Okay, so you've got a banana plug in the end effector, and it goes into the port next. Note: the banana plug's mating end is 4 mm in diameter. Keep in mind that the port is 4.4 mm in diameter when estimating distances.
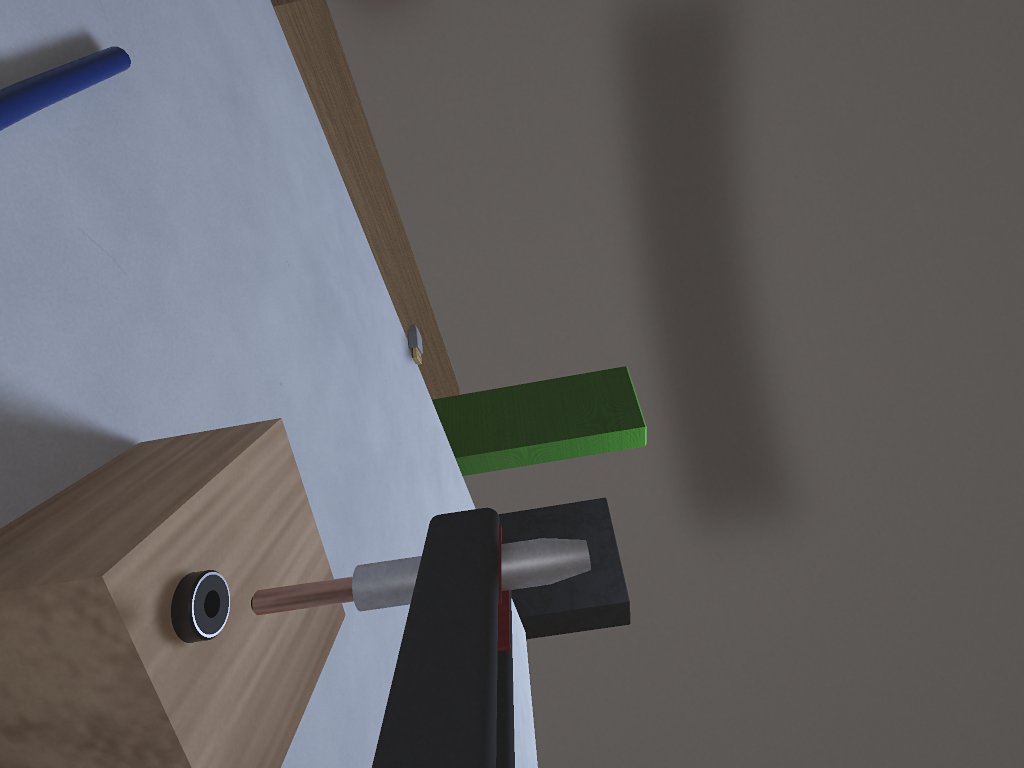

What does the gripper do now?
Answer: Swing the banana plug's tail end 2.1 degrees towards the camera, pivoting on its tip. Move the banana plug 1 mm up in the image. Then slide it straight in.
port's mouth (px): x=212, y=603
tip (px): x=255, y=603
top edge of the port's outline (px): x=212, y=590
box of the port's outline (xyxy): [203, 590, 219, 617]
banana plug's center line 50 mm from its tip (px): x=549, y=560
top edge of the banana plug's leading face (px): x=255, y=594
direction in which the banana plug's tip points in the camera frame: [-0.99, 0.15, 0.03]
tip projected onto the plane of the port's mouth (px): x=211, y=609
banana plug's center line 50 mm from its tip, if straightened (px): x=548, y=558
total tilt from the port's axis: 2.1 degrees
